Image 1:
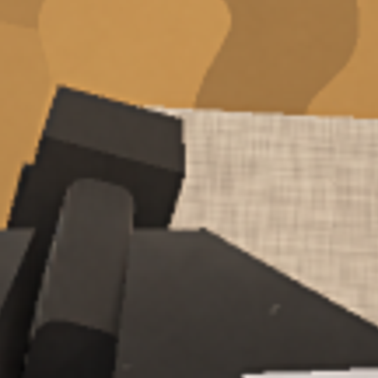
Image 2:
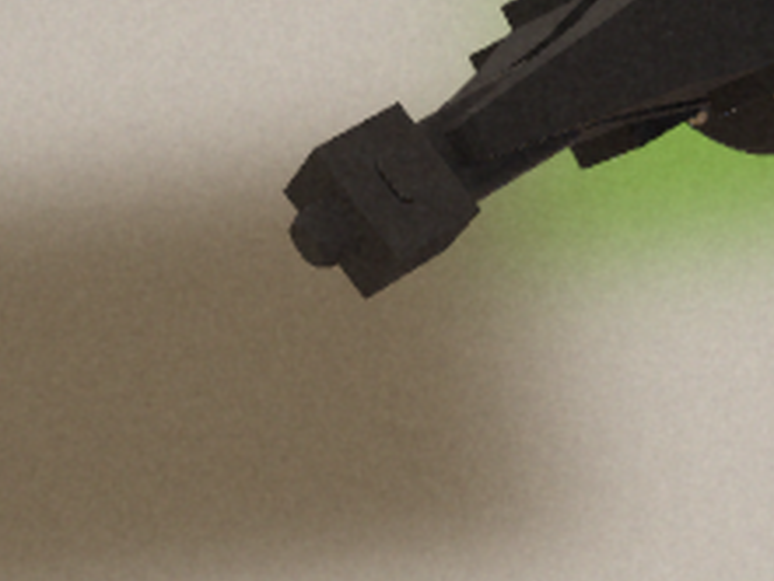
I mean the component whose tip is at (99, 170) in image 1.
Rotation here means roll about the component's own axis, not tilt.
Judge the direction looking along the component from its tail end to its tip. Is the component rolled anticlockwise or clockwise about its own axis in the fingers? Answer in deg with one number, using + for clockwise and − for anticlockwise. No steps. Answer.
16

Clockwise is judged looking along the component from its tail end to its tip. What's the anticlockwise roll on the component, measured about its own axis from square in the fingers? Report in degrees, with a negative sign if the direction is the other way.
-16

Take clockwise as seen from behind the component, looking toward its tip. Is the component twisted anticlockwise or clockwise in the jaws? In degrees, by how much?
16° clockwise

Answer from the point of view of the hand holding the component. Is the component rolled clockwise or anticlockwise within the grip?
clockwise
